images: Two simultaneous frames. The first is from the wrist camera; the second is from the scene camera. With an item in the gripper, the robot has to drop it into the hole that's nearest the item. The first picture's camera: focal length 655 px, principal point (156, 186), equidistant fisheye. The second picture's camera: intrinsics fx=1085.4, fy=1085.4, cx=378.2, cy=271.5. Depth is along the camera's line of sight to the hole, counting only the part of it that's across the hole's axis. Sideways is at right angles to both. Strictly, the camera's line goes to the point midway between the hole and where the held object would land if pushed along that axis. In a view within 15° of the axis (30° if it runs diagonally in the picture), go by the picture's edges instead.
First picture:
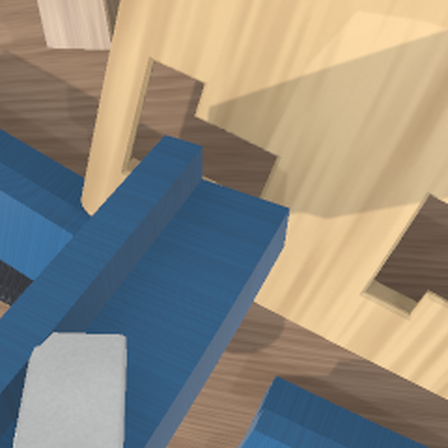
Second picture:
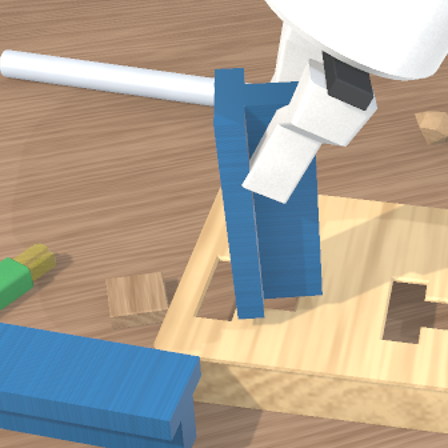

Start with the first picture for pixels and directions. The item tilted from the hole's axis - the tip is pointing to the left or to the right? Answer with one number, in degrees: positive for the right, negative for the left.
1
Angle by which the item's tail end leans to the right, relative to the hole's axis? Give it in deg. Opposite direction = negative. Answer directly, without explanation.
-1
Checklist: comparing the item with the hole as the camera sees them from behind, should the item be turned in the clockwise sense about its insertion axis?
Yes
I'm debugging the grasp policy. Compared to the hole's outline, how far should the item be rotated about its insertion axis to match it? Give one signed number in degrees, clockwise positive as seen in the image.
13°
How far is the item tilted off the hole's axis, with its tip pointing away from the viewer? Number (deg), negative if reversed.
-5
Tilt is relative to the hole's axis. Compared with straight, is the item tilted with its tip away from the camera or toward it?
It's tilted with its tip toward the camera.
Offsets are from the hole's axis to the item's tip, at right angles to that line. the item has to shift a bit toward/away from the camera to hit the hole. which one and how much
toward, 2.7 mm
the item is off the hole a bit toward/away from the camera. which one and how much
away, 2.7 mm
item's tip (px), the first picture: (225, 206)
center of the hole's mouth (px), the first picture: (200, 151)
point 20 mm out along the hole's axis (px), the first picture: (165, 194)
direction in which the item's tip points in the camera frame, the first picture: [0.49, -0.58, 0.65]
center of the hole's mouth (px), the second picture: (252, 290)
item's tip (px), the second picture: (279, 286)
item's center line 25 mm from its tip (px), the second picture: (275, 238)
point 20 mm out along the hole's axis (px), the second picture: (251, 251)
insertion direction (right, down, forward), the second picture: [-0.05, 0.77, 0.64]
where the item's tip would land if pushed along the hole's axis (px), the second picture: (280, 302)
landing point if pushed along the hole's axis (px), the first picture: (237, 187)
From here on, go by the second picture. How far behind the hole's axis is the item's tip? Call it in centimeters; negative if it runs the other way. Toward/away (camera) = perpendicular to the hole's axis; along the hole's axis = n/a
-0.79
